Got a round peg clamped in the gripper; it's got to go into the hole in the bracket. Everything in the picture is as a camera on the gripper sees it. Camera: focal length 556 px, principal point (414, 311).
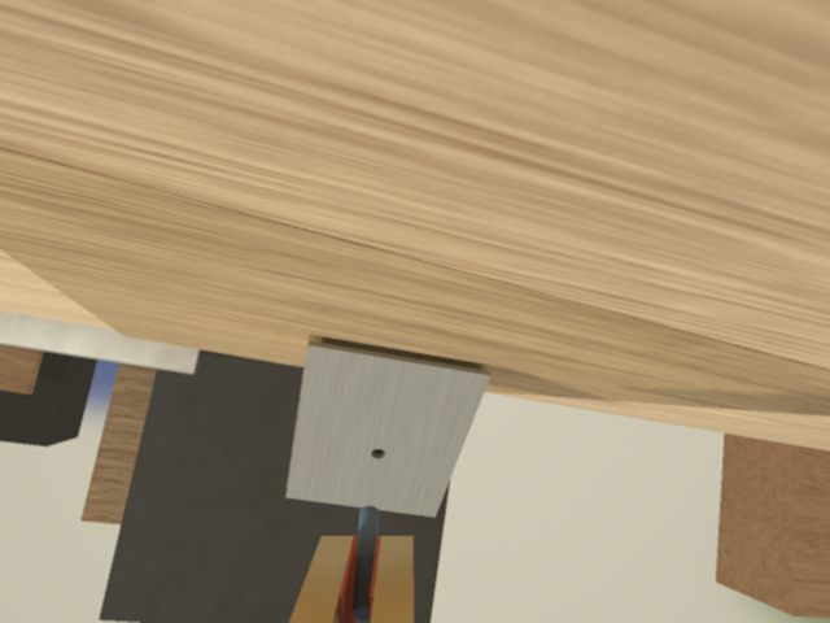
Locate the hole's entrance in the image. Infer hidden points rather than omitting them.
(378, 453)
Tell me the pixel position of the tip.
(369, 511)
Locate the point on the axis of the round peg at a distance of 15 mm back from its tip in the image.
(366, 559)
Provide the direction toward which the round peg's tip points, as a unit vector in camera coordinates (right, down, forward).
[-0.02, -0.53, 0.85]
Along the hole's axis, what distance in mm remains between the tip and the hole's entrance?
60.3 mm
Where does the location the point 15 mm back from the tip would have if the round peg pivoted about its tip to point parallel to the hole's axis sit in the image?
(366, 561)
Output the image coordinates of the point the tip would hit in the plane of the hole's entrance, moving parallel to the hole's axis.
(379, 373)
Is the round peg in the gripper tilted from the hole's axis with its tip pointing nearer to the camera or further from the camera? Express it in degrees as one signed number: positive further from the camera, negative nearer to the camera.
2.3
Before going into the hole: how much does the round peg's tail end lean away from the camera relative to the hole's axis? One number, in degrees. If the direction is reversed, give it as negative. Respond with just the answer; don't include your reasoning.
-2.3
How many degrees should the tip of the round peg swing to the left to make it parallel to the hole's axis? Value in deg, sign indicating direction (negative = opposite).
-0.6
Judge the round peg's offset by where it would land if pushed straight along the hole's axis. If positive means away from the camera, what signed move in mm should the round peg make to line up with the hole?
+44.5 mm
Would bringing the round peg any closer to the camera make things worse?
Yes
